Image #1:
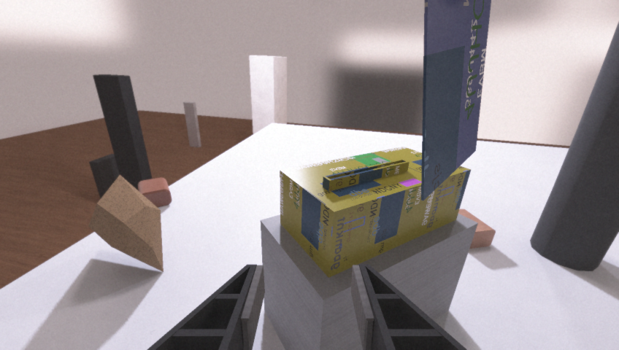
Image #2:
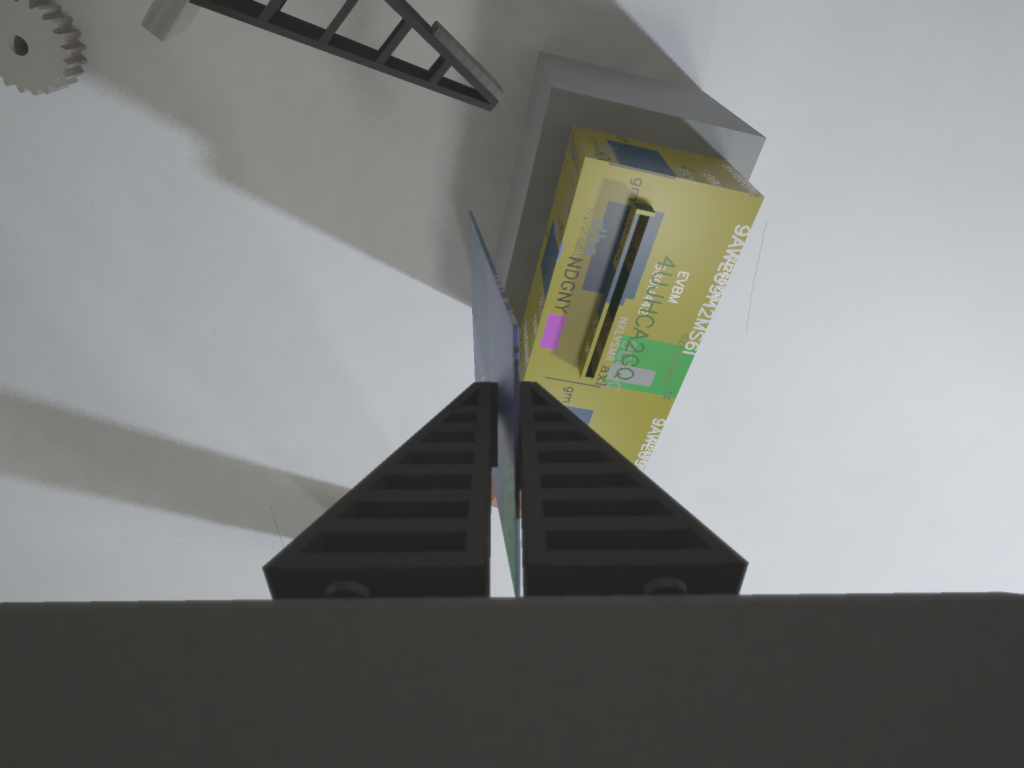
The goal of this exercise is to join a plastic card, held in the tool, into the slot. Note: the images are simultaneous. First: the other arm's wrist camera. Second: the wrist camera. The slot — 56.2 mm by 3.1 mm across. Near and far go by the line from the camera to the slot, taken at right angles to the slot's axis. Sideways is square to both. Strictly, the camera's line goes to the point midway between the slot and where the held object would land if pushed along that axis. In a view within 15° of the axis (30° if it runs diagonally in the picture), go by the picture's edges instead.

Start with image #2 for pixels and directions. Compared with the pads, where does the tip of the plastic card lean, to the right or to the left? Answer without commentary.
Left
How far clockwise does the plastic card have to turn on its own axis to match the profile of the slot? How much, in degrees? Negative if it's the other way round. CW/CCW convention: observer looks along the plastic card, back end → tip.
12.3
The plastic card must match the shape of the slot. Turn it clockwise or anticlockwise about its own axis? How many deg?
12.3° clockwise
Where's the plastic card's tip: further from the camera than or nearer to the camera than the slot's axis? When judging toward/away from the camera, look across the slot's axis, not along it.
Nearer
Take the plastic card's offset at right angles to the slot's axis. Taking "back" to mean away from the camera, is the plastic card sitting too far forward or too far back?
too far forward
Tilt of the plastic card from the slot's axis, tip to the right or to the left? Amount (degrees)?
8.2° left
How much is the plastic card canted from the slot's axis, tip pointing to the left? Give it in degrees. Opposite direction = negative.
8.2
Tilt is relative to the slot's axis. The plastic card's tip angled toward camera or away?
away
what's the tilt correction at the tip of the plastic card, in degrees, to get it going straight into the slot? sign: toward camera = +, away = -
+6.9°
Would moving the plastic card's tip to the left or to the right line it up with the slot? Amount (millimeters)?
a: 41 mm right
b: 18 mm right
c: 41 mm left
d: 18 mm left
a
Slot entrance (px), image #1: (369, 168)
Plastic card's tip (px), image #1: (452, 172)
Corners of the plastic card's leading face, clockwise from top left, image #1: (422, 198), (472, 152), (474, 152), (425, 199)
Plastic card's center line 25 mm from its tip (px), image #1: (456, 112)
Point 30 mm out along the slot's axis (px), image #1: (377, 113)
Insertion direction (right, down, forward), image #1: [-0.03, 0.92, 0.40]
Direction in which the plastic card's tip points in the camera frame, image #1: [0.15, 0.90, 0.40]
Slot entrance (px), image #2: (614, 302)
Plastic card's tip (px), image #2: (473, 306)
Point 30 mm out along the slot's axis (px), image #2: (631, 354)
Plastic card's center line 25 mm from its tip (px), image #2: (481, 340)
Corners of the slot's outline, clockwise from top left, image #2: (639, 214), (650, 216), (593, 378), (584, 376)
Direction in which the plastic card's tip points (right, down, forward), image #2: [-0.14, -0.44, 0.89]
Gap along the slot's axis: 13 mm
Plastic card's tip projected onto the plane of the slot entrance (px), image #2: (475, 286)
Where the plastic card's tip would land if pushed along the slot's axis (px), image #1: (444, 200)
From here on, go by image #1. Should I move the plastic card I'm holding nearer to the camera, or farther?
I should move it farther.
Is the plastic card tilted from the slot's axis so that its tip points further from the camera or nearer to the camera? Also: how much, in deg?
4.4° further
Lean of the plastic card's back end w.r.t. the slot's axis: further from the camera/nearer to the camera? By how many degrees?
4.4° nearer
